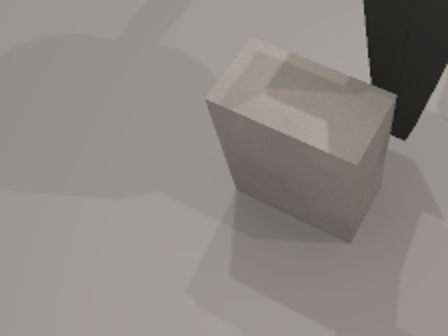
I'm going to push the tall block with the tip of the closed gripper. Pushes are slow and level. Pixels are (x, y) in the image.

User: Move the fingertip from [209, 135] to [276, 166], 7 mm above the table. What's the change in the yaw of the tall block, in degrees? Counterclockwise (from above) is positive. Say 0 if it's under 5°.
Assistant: 0
